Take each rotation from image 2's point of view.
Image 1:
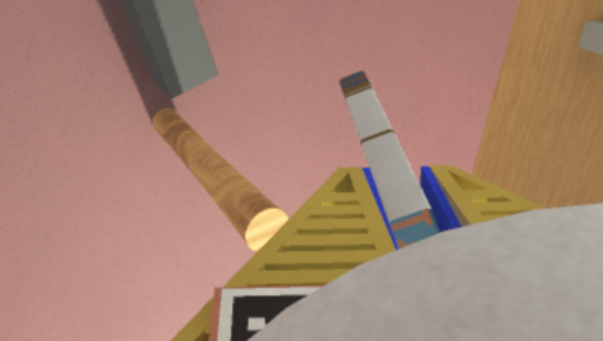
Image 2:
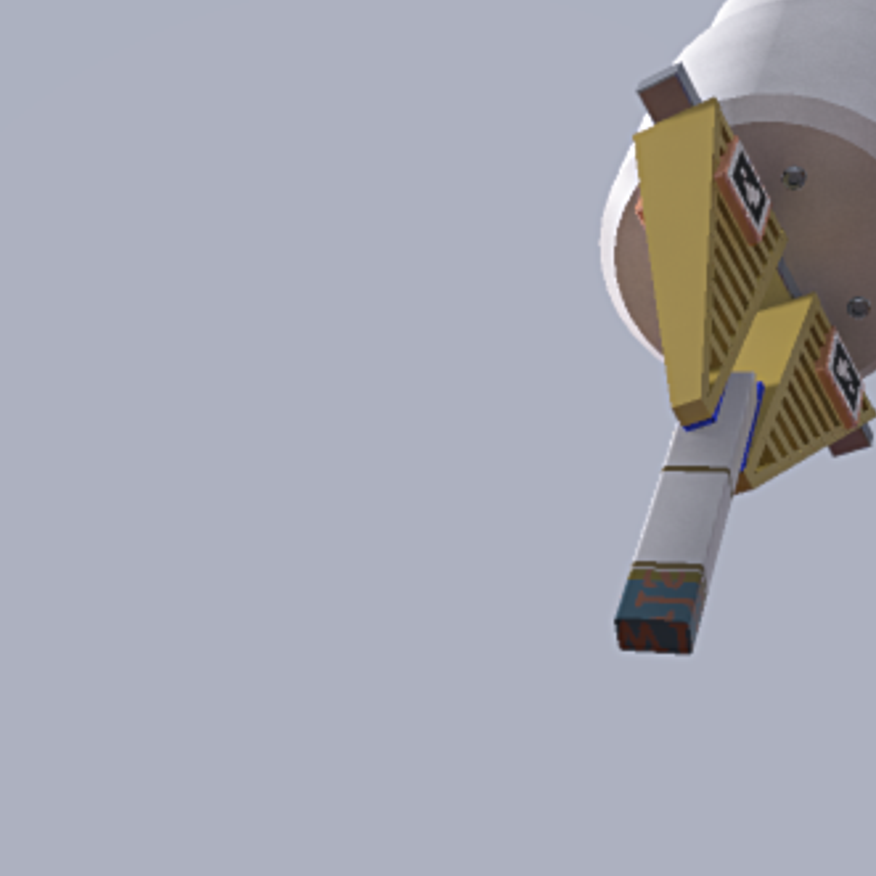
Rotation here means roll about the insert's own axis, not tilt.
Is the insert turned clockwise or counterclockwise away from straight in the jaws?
clockwise
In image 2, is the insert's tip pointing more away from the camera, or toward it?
toward
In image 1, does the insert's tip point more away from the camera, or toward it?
away
